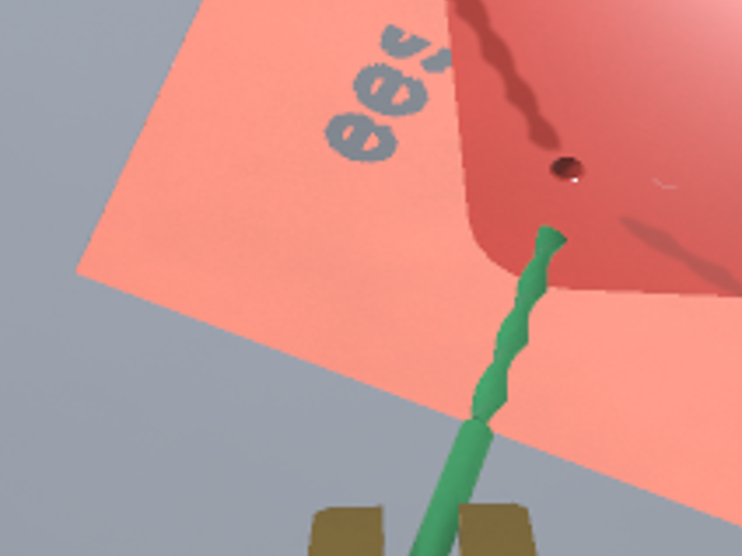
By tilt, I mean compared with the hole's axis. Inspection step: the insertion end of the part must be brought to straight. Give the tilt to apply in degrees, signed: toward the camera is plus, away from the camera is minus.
9°
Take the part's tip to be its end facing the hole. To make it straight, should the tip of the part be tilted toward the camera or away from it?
The tip should be tilted 9° toward the camera.
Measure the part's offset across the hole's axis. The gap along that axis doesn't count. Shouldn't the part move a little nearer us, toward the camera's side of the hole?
Yes
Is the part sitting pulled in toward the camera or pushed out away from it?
Pushed out away from the camera, 1.2 mm.
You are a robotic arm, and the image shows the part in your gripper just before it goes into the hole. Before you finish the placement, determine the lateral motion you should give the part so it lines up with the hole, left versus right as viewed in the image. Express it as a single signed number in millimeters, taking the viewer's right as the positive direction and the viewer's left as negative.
+0.8 mm
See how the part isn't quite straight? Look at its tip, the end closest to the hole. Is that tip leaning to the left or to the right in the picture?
Right
